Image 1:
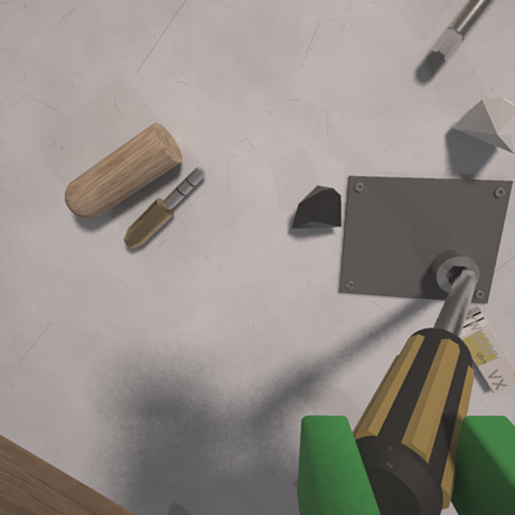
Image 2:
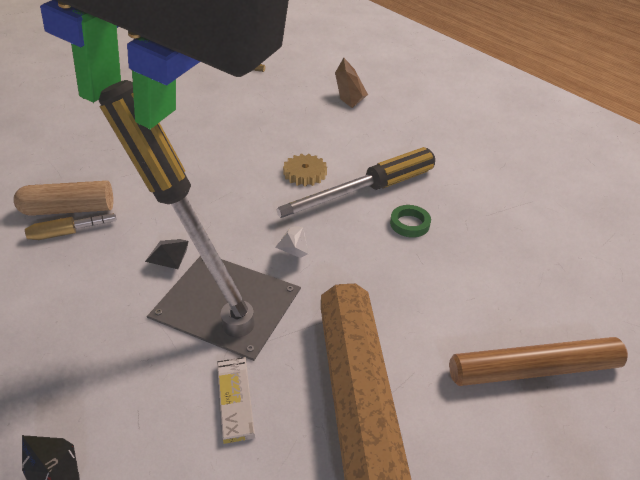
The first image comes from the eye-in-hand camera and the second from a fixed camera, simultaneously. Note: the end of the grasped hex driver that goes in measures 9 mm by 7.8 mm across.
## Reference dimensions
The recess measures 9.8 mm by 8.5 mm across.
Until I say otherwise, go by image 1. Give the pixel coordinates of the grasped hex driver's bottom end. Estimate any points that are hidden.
(467, 277)
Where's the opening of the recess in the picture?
(457, 275)
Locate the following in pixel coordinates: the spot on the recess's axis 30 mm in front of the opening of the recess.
(480, 299)
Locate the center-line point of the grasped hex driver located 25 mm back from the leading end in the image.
(461, 293)
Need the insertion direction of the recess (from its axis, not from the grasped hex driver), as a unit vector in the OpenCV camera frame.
[0.16, -0.29, 0.94]
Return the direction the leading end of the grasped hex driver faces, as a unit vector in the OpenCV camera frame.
[0.54, -0.24, 0.81]
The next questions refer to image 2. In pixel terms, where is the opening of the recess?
(237, 312)
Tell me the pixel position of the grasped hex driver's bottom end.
(242, 312)
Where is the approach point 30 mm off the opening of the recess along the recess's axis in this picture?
(232, 278)
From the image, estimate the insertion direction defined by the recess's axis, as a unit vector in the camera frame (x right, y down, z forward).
[-0.02, 0.74, 0.68]
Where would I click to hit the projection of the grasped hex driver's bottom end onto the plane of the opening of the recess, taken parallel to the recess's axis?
(242, 314)
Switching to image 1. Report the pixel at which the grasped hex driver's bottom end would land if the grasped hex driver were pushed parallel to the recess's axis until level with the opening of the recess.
(466, 276)
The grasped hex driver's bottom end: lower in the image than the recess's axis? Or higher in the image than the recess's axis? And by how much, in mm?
0.3 mm lower
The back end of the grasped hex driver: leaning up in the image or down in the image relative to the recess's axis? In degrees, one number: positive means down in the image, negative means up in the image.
-1
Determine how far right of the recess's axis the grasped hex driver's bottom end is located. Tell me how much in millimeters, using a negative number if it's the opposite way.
3.8
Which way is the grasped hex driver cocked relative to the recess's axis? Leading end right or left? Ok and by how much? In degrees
23° right
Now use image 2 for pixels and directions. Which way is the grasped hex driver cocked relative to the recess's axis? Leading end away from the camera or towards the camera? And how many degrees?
14° towards
